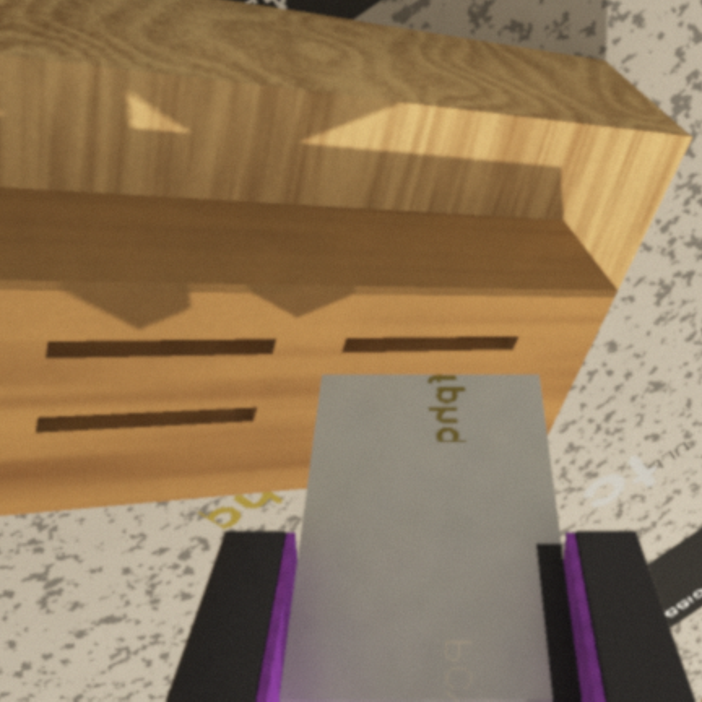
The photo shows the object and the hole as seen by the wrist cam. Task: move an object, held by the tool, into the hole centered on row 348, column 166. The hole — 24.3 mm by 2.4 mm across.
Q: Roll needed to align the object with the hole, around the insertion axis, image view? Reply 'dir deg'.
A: cw 18
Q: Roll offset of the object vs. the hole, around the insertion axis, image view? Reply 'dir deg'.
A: ccw 18
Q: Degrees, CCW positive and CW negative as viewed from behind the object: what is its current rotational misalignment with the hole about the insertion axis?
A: 18°
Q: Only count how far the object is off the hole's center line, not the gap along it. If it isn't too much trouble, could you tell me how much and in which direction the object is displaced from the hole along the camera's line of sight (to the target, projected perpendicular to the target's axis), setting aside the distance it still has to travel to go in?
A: 6 mm away from the camera
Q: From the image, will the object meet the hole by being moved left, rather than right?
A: Yes
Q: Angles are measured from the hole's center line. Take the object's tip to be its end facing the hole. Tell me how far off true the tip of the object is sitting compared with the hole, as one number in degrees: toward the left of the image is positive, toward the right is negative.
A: -19°
